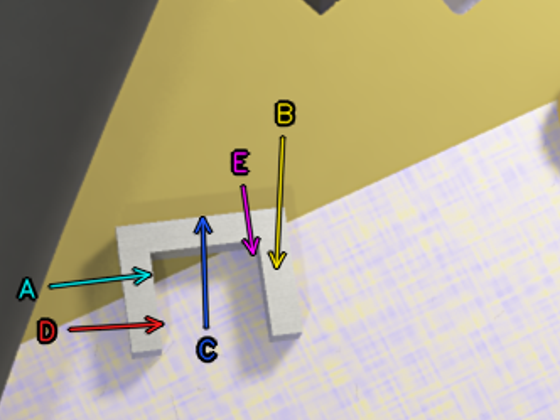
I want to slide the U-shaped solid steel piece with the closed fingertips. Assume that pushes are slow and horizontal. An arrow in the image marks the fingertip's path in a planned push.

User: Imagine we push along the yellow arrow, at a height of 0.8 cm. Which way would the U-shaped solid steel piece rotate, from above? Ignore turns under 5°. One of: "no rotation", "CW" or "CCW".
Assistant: CW

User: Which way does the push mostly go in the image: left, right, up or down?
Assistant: down

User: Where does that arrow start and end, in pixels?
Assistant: From [282, 137] to [276, 266]
